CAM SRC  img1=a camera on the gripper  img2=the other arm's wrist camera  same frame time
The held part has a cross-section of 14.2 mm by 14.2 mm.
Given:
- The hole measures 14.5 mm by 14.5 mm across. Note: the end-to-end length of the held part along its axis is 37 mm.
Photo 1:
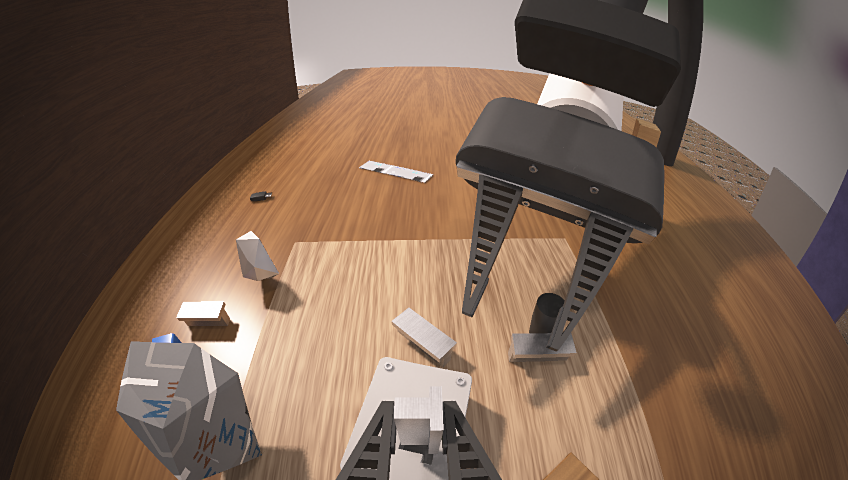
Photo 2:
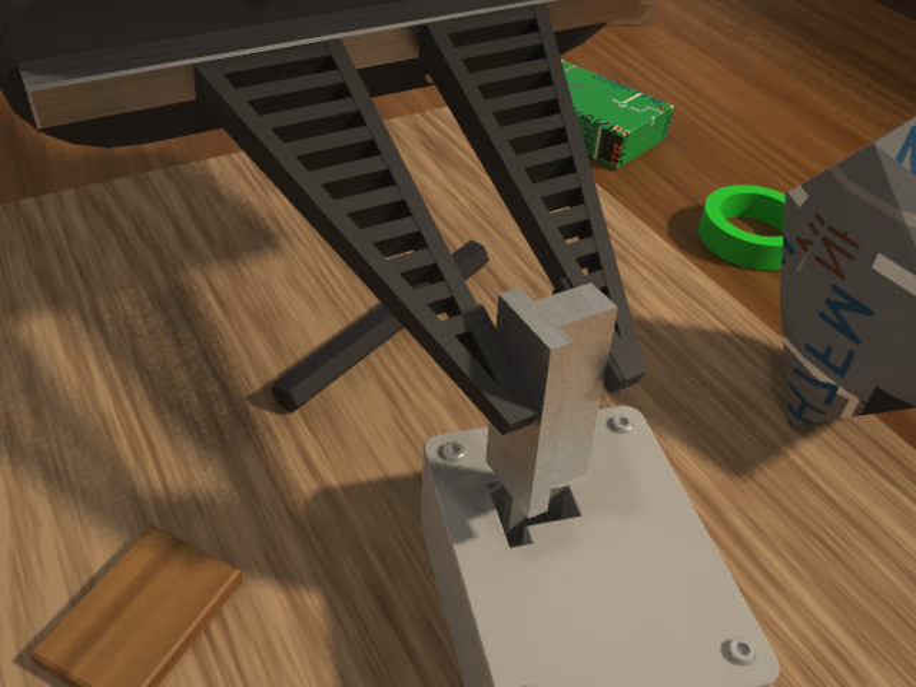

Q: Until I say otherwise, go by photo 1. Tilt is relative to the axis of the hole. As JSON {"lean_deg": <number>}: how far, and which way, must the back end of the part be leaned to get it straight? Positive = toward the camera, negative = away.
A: {"lean_deg": -3}

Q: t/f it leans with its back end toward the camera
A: true

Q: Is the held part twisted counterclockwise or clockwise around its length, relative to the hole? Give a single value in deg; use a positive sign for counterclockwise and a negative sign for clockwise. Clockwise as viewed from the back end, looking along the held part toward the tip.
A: +14

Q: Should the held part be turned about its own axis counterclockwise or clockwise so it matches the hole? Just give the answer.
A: clockwise

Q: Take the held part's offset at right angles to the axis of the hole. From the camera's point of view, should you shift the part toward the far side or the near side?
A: The near side

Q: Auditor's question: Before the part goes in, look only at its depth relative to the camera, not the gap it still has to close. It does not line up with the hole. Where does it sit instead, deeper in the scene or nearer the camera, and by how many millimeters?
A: Deeper in the scene, 0.7 mm

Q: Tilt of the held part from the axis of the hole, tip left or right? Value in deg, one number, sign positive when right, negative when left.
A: 0
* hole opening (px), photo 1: [417, 445]
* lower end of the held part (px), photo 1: [419, 437]
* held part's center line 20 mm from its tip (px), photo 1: [418, 423]
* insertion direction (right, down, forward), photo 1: [0.01, 0.76, 0.65]
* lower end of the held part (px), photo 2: [541, 474]
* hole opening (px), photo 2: [536, 506]
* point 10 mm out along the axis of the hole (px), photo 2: [542, 471]
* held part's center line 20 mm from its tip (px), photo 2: [553, 390]
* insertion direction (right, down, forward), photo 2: [-0.05, 0.74, 0.67]
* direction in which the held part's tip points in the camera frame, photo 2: [-0.03, 0.77, 0.64]
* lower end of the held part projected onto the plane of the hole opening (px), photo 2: [534, 510]
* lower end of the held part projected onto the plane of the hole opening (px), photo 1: [419, 443]

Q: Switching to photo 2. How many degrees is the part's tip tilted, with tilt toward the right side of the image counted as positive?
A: 2°
